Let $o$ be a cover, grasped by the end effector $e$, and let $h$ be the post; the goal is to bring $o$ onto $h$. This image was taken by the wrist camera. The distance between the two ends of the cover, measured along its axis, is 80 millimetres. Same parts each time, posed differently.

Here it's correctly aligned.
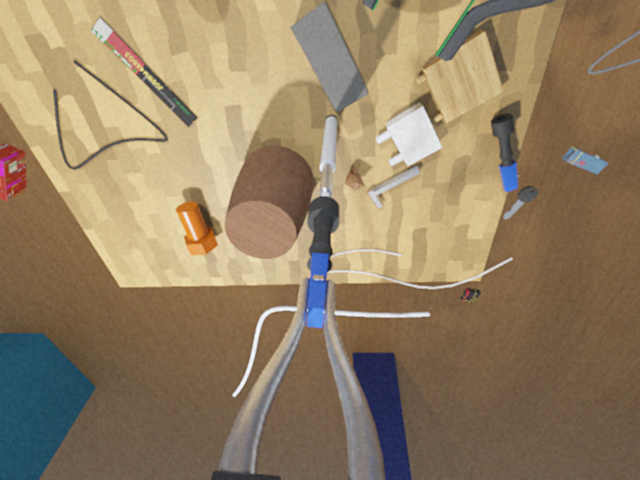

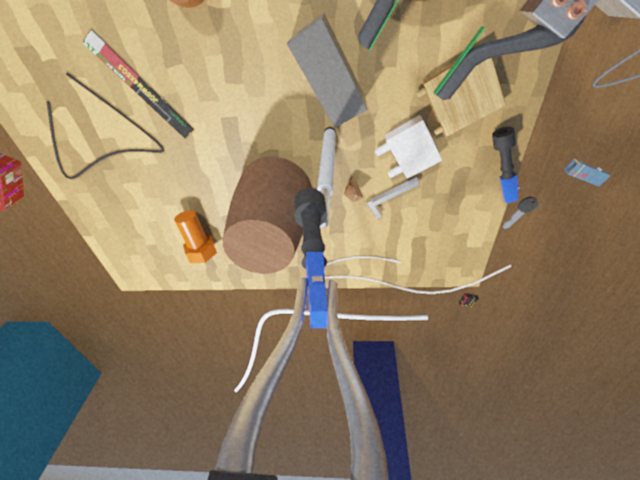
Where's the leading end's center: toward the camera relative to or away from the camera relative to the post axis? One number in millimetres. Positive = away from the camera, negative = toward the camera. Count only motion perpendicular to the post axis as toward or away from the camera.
-19.1

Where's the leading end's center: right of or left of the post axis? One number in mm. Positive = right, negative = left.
-9.1
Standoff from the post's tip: 3.5 mm

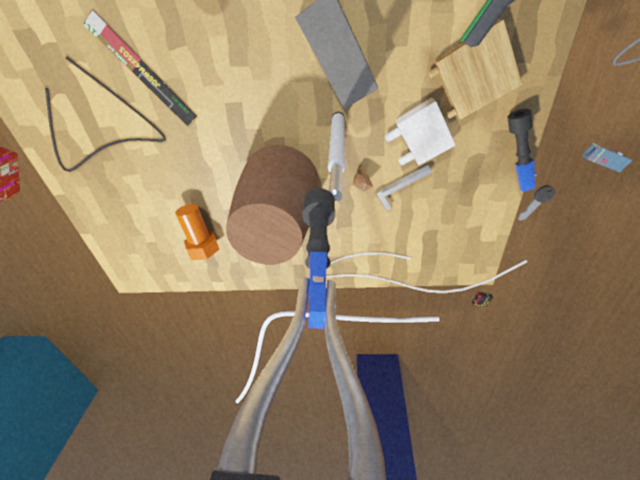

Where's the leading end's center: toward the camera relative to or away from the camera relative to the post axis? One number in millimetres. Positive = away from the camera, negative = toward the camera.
+2.3

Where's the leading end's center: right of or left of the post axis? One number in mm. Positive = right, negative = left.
-9.3
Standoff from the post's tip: 1.0 mm

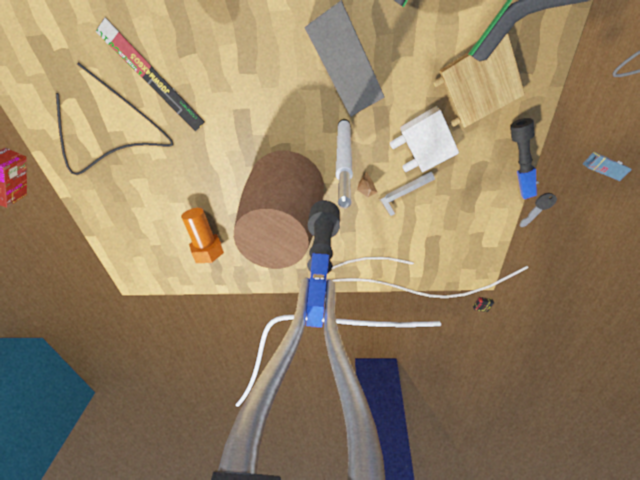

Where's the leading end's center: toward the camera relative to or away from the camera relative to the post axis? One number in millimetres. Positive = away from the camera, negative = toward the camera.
+5.2

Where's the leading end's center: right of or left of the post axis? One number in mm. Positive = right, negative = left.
-11.3
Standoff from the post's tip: 2.7 mm
